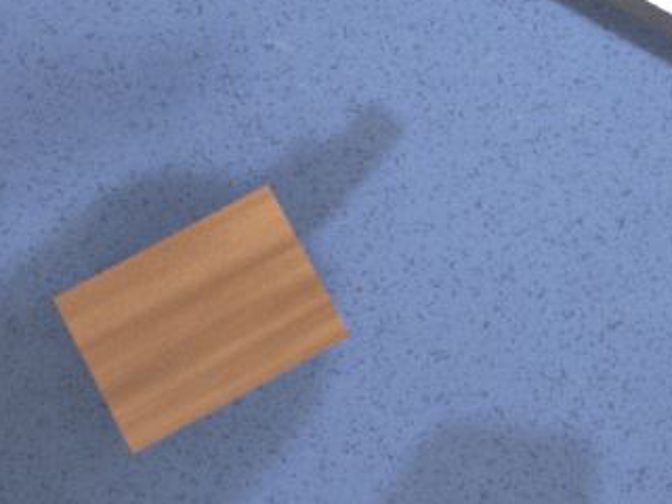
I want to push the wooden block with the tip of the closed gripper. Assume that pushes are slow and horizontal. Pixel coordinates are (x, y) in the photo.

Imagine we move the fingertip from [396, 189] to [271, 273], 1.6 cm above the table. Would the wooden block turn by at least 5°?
No.
